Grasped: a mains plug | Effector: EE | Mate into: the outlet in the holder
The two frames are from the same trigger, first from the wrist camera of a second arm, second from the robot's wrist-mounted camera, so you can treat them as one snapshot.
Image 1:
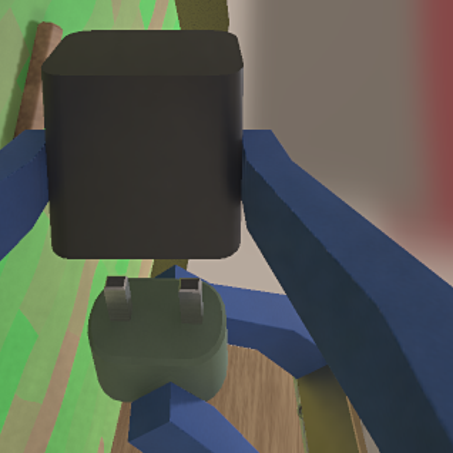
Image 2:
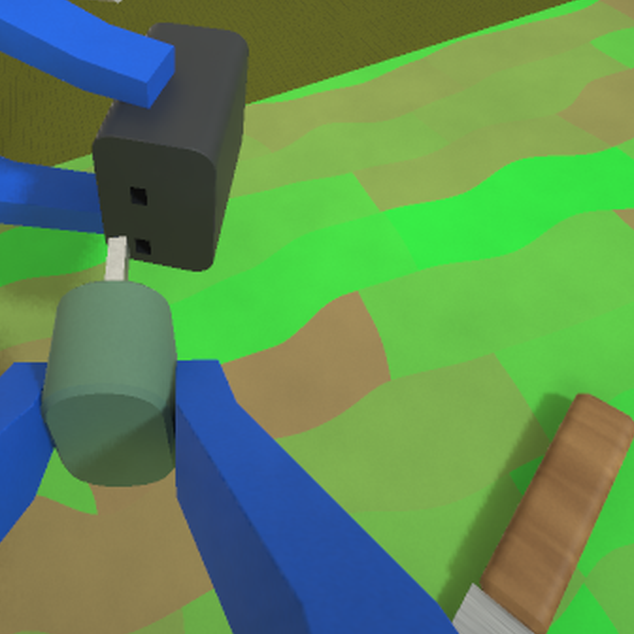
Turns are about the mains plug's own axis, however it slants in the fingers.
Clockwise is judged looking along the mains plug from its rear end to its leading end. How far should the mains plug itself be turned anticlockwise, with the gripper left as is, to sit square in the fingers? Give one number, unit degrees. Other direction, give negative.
-4
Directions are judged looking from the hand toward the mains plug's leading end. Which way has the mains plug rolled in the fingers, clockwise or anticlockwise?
Anticlockwise
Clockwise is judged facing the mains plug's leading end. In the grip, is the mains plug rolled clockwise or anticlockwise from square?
Clockwise
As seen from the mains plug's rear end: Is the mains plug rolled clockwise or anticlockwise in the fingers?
Anticlockwise
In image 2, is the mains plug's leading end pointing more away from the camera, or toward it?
Away
